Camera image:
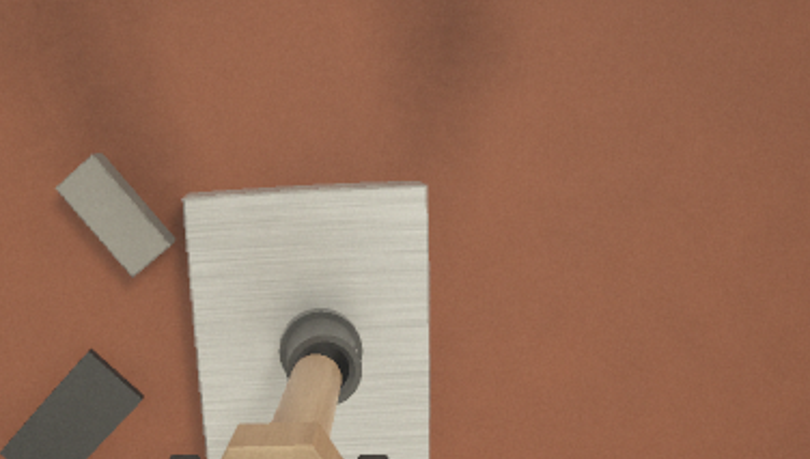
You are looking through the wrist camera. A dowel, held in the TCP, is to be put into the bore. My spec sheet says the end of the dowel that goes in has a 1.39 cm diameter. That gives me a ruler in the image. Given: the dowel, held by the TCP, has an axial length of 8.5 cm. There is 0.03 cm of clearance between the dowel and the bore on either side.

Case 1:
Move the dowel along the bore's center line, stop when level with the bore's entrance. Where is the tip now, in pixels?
[315, 371]

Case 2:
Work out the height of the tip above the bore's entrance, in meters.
0.0069

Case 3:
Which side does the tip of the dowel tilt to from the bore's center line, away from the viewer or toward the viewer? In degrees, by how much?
2 deg away

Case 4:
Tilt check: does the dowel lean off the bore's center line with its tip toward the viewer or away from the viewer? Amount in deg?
2 deg away

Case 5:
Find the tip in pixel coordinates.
[316, 378]

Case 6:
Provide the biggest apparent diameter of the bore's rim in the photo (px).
51

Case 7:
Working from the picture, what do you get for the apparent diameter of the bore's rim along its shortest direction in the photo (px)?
48

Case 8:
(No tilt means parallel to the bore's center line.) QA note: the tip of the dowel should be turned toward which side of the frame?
Left

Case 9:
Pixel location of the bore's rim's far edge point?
[328, 395]

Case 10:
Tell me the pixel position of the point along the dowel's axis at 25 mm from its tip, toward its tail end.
[307, 407]

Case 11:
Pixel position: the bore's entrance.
[324, 371]

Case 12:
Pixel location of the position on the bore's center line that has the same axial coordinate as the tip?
[325, 378]

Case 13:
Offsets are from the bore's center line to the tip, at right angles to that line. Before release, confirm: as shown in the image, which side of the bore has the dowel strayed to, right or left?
Left

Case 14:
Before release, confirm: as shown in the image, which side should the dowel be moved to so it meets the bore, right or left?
Right

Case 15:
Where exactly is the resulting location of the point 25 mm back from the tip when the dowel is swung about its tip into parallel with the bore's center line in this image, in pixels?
[320, 409]
